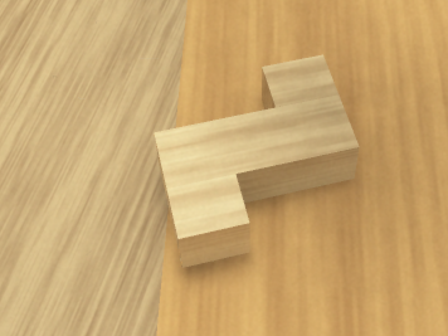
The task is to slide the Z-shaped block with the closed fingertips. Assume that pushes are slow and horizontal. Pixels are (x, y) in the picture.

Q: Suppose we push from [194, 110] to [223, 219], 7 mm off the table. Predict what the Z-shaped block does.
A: It slides, and turns counterclockwise by about 45° (seen from above).
